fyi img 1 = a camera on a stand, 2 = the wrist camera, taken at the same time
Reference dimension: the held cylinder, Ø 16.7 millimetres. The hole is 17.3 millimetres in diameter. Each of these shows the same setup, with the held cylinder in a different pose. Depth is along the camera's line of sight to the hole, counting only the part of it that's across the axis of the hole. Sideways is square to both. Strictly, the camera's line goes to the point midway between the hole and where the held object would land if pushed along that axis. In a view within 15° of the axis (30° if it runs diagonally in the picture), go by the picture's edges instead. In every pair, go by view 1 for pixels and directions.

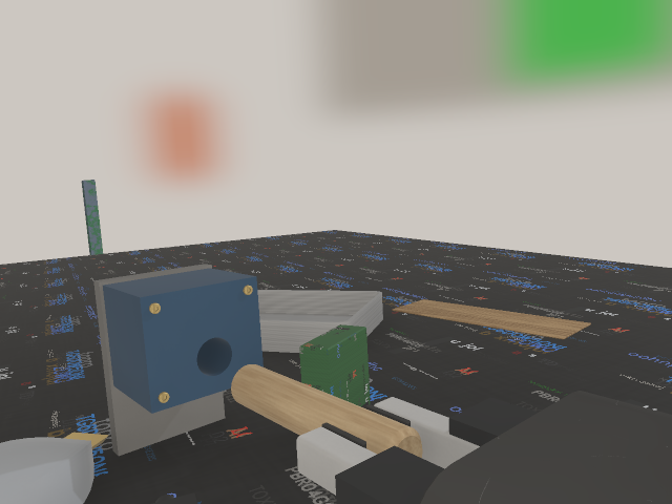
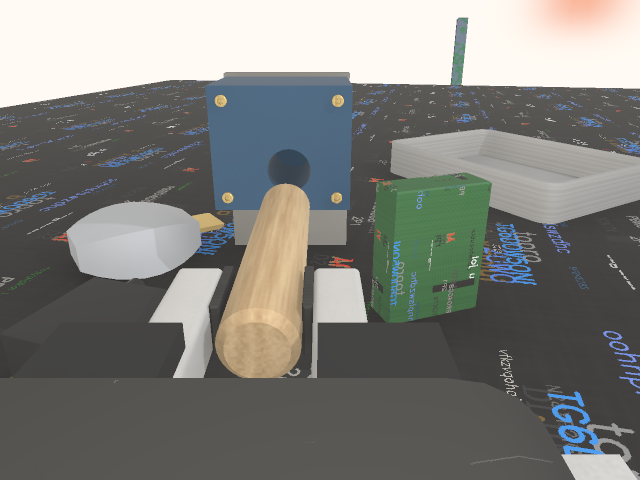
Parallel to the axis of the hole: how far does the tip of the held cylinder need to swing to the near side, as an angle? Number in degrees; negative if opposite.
0
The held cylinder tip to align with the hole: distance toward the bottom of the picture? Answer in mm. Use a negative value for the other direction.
-5
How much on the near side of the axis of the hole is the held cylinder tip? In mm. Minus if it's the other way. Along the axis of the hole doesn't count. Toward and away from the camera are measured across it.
-4
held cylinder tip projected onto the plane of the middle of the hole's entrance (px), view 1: [216, 369]
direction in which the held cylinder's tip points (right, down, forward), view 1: [-0.65, -0.06, 0.76]

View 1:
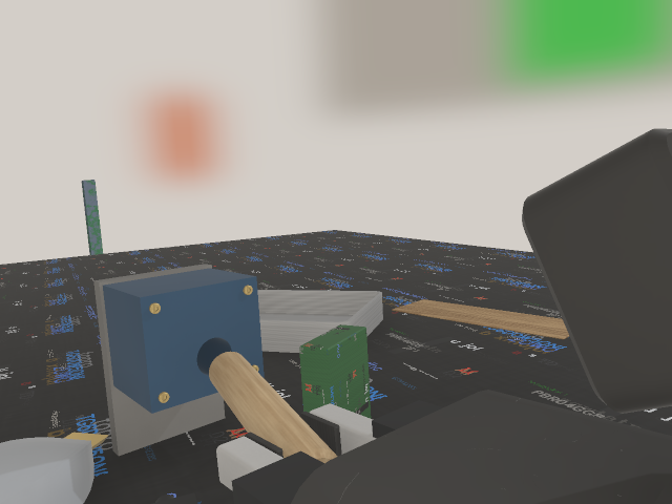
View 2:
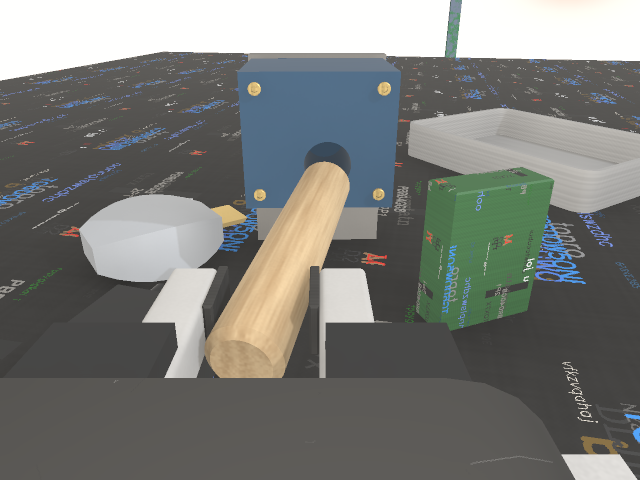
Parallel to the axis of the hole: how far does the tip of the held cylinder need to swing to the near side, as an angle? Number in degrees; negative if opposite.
7
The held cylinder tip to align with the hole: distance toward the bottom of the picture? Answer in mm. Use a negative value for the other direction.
-3
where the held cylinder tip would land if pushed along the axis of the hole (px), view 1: [214, 362]
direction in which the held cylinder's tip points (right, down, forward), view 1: [-0.47, -0.17, 0.87]

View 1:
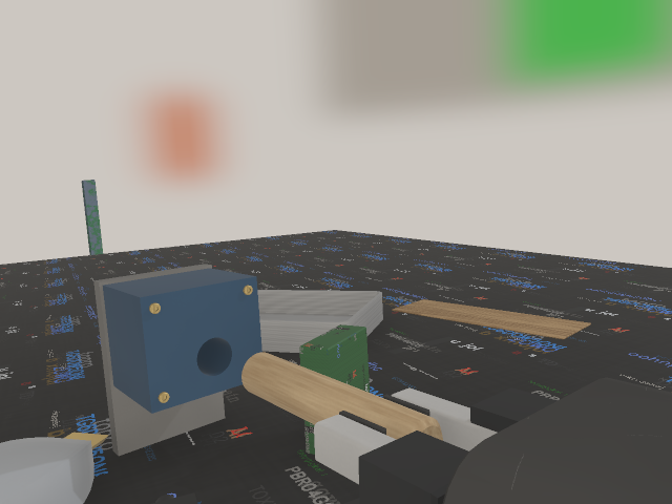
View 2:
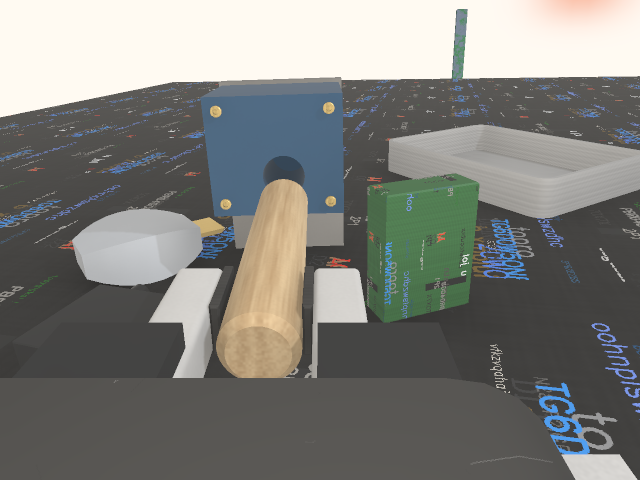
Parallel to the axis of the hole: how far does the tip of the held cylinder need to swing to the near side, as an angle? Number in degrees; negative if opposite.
-1
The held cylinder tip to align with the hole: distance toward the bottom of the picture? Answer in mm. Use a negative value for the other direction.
1
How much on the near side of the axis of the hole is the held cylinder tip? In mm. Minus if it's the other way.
-2
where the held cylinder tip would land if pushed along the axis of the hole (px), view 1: [219, 355]
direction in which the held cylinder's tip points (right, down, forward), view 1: [-0.66, -0.08, 0.75]

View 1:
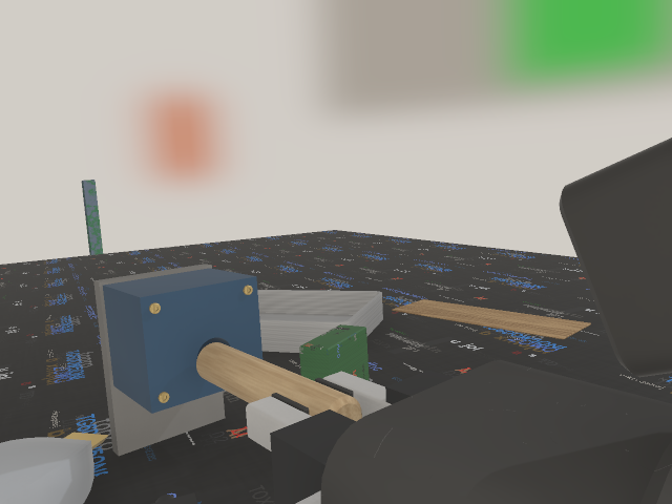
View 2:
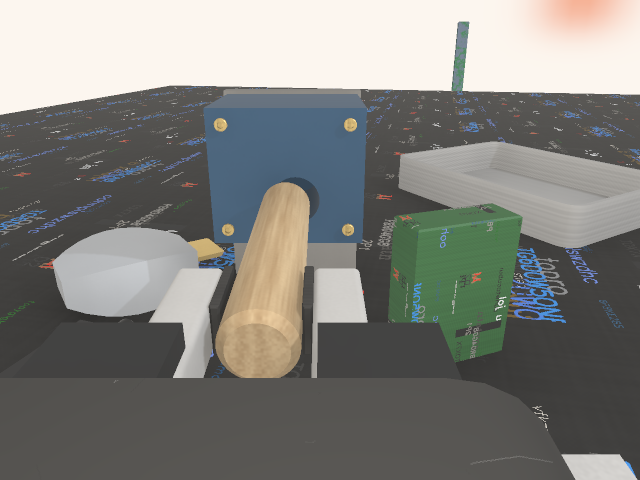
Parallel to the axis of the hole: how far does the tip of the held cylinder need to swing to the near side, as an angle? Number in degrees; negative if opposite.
0
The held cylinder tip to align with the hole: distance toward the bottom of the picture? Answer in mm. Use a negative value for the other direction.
-2
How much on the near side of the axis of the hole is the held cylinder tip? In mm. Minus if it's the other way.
3
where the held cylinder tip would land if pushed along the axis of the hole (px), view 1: [208, 358]
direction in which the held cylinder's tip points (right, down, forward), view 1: [-0.65, -0.07, 0.76]

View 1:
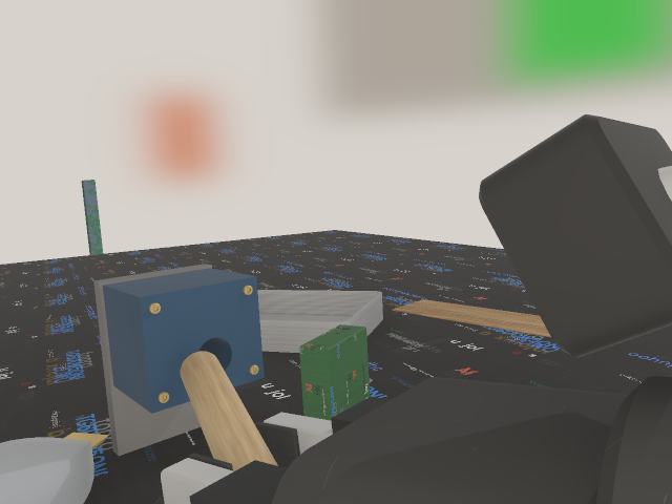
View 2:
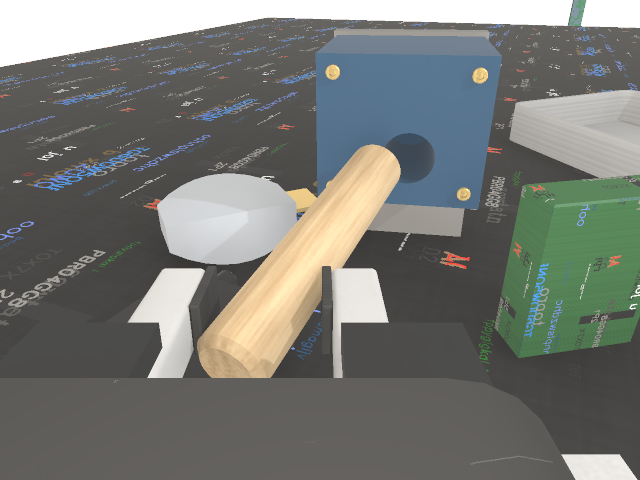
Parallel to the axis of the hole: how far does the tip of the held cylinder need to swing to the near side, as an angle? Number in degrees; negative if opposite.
7
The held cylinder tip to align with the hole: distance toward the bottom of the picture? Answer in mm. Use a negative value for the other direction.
-7
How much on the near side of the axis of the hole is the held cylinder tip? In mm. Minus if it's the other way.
7
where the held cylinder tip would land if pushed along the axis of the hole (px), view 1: [195, 365]
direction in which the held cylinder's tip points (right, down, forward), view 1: [-0.43, -0.25, 0.87]
